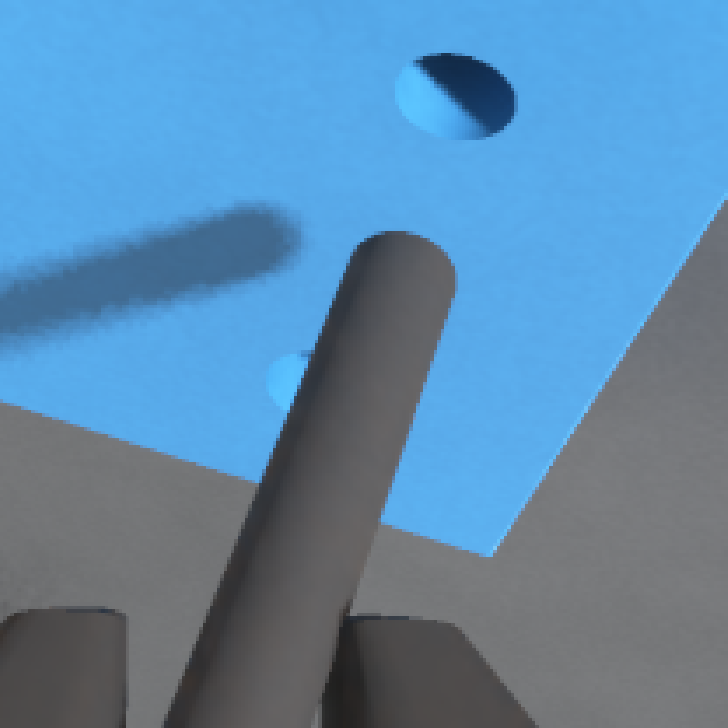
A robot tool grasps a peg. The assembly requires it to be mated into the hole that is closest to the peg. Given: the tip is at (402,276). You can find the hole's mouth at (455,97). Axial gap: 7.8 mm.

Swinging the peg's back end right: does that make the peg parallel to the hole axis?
Yes

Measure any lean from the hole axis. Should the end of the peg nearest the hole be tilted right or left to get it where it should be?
left

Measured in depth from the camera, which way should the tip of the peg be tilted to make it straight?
Toward the camera

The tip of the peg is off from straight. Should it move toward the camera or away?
toward

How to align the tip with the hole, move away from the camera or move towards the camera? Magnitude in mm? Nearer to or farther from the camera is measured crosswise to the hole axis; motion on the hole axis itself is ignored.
Towards, 5.8 mm

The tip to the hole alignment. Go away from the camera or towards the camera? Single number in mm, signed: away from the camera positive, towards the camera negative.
-5.8

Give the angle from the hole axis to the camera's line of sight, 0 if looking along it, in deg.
47.7°

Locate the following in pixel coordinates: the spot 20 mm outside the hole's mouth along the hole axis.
(370,404)

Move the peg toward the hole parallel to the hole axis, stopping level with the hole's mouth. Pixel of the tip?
(432,167)
